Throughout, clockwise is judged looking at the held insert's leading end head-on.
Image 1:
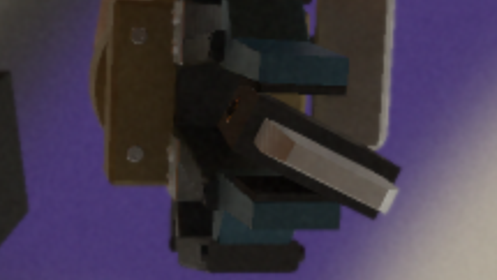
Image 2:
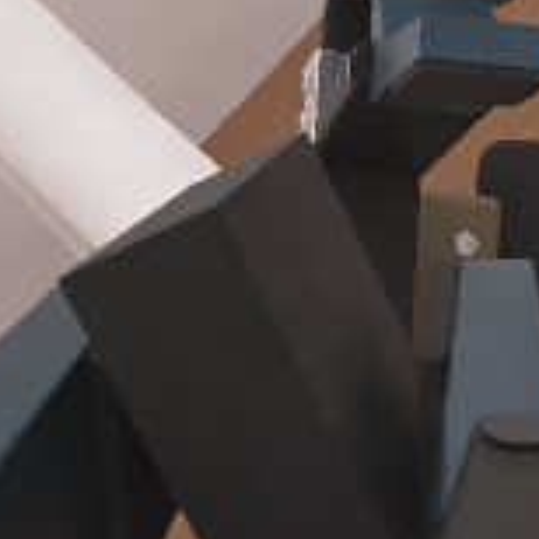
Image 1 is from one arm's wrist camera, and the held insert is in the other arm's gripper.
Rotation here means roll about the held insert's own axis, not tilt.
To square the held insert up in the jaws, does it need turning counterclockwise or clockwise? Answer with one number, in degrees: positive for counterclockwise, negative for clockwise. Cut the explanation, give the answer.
25

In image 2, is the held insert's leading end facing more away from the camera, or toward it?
away
